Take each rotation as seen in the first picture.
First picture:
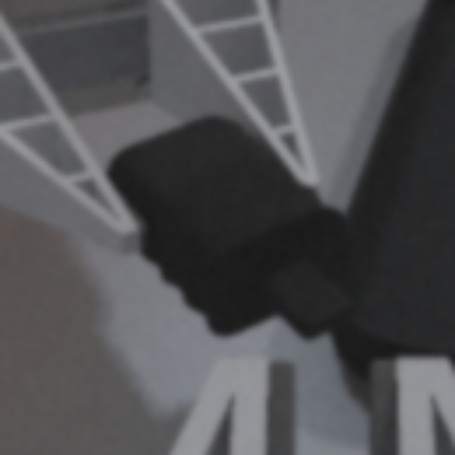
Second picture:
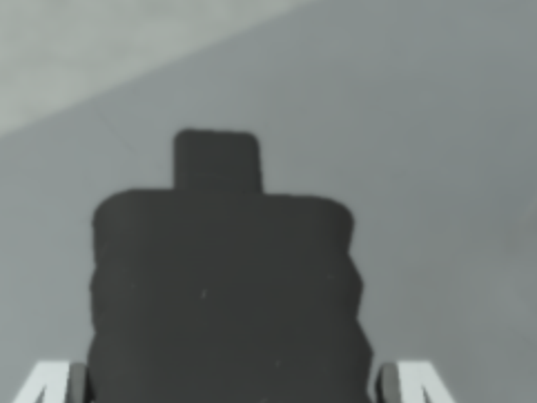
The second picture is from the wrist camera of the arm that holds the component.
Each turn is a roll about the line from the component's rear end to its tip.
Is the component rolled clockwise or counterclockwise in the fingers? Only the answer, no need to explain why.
counterclockwise
